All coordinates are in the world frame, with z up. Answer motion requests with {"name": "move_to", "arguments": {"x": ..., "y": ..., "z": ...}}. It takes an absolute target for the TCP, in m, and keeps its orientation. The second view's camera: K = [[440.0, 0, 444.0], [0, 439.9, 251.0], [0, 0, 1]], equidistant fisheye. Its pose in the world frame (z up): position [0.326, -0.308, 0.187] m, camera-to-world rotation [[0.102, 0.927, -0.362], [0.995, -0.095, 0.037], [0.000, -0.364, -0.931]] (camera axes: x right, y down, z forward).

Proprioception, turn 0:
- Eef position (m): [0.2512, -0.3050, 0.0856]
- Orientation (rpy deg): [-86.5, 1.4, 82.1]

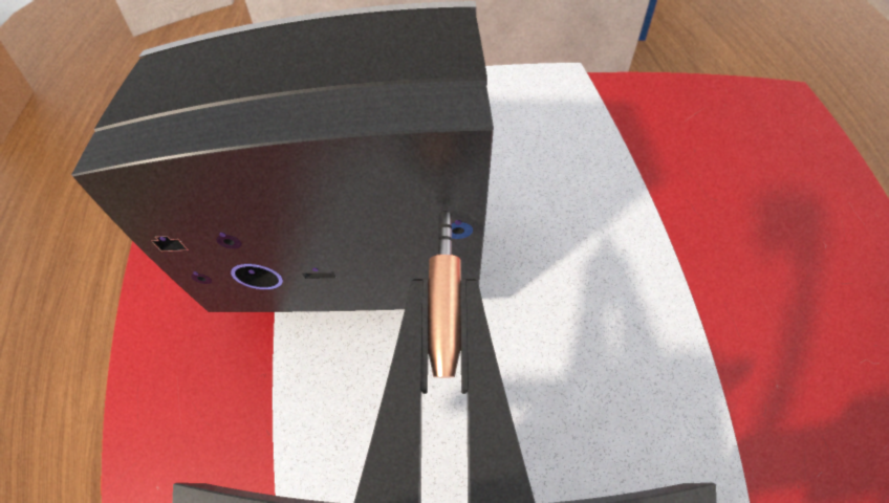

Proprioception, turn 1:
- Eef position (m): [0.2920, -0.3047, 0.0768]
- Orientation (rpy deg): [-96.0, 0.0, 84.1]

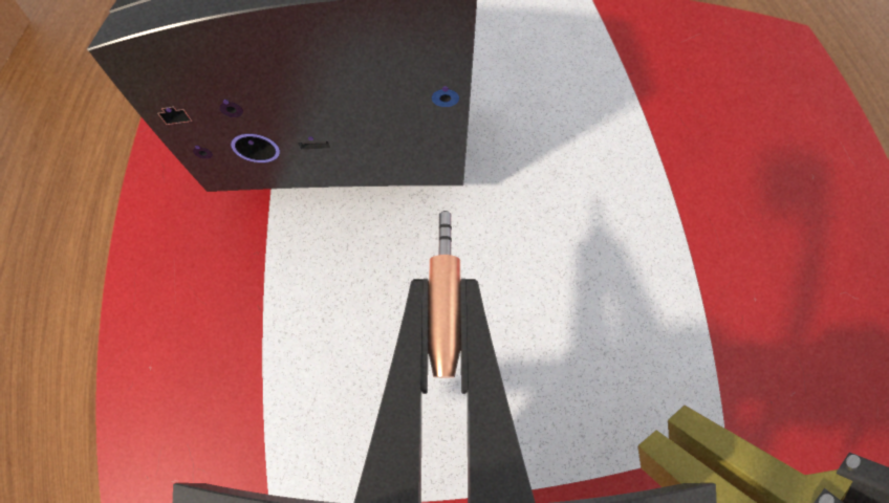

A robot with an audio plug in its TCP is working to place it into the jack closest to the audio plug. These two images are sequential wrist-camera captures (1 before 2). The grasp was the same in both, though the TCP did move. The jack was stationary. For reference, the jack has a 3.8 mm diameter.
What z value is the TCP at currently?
0.0768
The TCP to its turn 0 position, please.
{"name": "move_to", "arguments": {"x": 0.2512, "y": -0.3050, "z": 0.0856}}
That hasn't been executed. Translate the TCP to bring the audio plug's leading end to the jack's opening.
{"name": "move_to", "arguments": {"x": 0.2504, "y": -0.3004, "z": 0.0768}}
